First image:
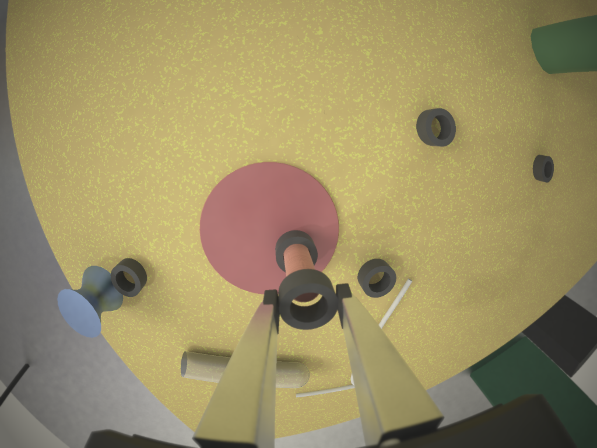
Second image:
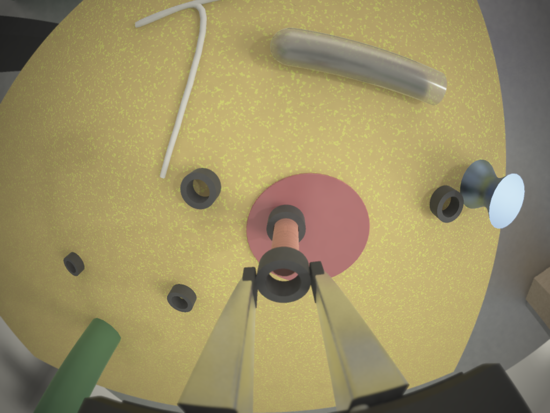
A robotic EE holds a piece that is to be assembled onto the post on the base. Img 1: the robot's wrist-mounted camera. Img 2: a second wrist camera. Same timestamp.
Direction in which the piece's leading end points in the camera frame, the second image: [0.05, -0.35, 0.94]
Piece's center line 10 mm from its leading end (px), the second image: [283, 277]
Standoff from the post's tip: 2 mm
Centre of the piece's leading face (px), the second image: [283, 268]
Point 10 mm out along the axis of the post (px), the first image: [307, 299]
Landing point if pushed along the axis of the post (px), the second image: [283, 266]
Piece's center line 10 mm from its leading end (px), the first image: [307, 302]
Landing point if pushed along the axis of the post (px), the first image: [305, 290]
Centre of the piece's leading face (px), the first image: [305, 292]
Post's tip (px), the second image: [284, 266]
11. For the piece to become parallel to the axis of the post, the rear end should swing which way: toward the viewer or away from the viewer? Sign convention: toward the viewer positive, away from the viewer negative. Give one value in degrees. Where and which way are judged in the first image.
3
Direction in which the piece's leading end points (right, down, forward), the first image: [-0.10, -0.34, 0.93]
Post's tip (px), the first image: [305, 290]
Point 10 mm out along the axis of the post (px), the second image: [283, 276]
